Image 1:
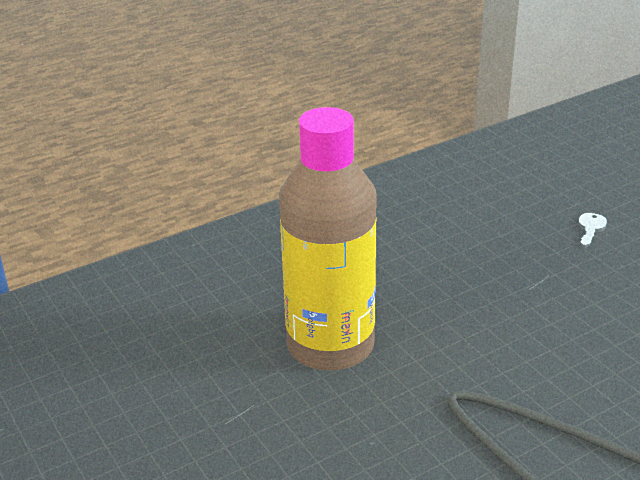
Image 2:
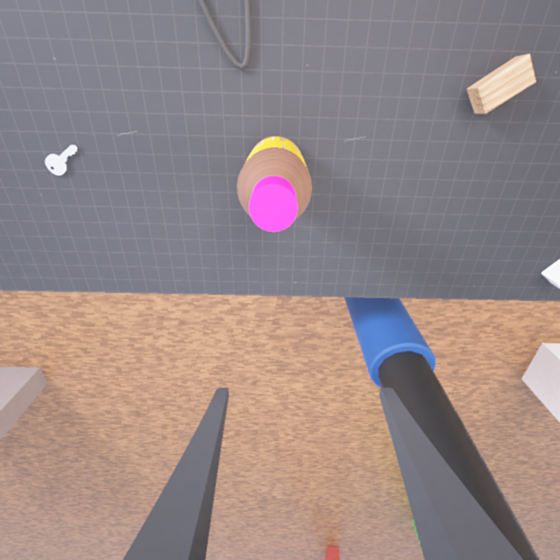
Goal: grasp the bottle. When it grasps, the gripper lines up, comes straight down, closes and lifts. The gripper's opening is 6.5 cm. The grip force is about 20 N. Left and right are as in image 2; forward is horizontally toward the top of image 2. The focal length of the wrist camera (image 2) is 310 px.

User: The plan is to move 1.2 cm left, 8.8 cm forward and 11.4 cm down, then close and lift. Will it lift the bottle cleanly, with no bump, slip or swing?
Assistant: No.

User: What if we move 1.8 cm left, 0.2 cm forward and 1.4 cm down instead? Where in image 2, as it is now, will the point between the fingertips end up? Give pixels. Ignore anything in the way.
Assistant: (264, 364)

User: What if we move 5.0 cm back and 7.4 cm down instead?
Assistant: (294, 356)

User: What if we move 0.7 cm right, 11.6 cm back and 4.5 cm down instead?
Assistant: (302, 450)

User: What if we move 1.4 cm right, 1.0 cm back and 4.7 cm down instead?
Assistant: (322, 338)

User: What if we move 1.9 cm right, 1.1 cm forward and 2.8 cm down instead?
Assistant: (338, 330)

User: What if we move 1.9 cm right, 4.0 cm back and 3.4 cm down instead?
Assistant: (329, 390)

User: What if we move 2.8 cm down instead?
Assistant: (299, 346)

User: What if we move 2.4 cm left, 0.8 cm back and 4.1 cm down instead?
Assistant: (255, 341)
